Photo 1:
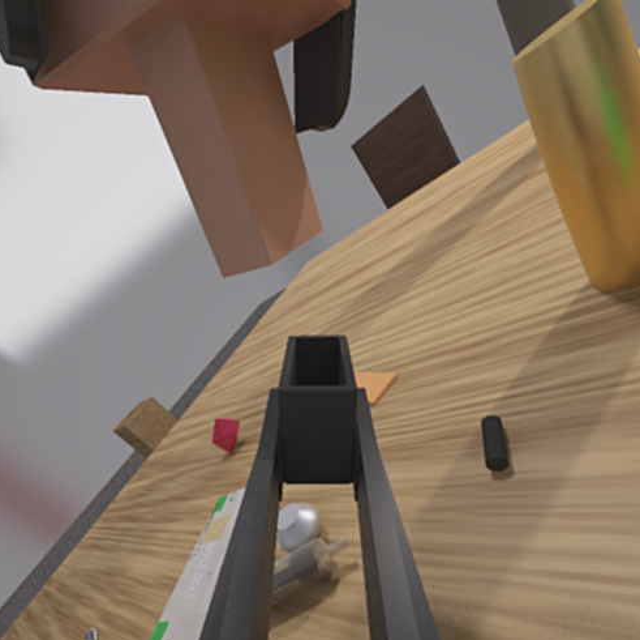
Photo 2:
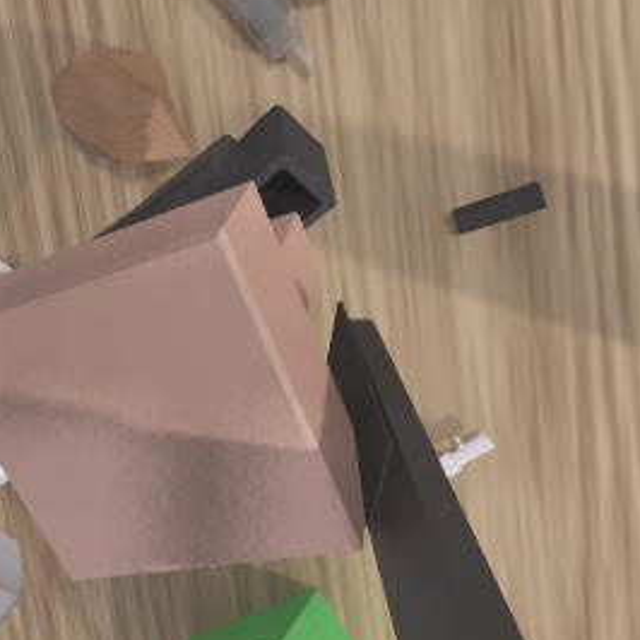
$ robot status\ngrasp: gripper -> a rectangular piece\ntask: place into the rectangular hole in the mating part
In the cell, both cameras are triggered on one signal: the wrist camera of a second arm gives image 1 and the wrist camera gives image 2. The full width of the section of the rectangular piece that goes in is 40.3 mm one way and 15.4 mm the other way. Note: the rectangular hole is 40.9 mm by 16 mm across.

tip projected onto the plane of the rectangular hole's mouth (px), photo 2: (228, 200)
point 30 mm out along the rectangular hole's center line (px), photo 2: (250, 298)

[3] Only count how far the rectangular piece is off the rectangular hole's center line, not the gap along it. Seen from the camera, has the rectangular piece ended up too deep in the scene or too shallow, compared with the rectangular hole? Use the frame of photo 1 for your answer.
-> Too deep

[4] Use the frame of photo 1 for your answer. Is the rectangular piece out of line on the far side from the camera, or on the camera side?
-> On the far side from the camera, 4.2 mm.
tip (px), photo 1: (278, 251)
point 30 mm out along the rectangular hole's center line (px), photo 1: (316, 259)
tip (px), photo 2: (228, 267)
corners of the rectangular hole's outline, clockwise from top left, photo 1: (295, 337), (339, 337), (346, 385), (288, 386)

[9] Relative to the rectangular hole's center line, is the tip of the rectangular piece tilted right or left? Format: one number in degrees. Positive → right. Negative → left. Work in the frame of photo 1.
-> 17

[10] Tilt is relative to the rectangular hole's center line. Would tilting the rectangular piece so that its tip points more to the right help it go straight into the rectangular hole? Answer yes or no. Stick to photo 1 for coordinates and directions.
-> no
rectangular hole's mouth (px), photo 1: (317, 358)

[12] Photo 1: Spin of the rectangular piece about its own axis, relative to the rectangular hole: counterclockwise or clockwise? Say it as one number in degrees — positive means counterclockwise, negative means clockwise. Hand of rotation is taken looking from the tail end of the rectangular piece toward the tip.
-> -21
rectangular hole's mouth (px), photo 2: (247, 233)
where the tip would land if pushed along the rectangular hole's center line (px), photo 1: (283, 354)

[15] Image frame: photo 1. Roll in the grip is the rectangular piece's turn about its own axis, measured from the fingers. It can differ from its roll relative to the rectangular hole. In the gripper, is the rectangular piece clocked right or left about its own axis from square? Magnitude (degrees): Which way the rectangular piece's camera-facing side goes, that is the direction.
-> right, 26°

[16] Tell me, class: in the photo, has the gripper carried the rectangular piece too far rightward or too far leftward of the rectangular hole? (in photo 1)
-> It has carried it too far leftward.

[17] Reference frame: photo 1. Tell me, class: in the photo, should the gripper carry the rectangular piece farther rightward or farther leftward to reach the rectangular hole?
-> It should carry it farther rightward.

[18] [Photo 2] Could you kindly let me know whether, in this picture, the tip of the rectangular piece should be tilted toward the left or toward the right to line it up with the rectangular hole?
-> The tip should be tilted toward the left.

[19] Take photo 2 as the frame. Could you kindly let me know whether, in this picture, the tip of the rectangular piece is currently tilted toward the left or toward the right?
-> The tip is tilted toward the right.
